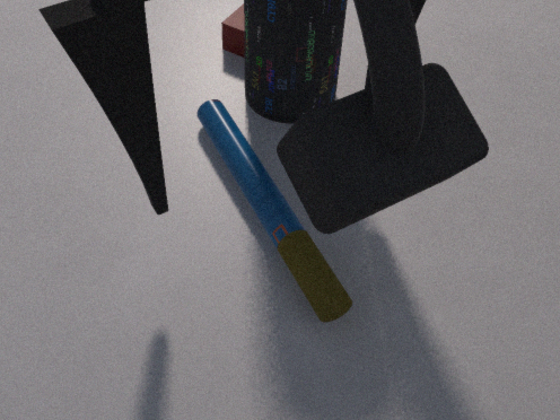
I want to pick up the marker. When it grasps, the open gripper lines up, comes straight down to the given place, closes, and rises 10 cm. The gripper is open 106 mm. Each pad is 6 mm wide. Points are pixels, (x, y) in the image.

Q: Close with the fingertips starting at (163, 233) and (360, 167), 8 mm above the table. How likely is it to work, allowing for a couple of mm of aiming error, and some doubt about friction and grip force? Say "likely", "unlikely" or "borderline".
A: likely
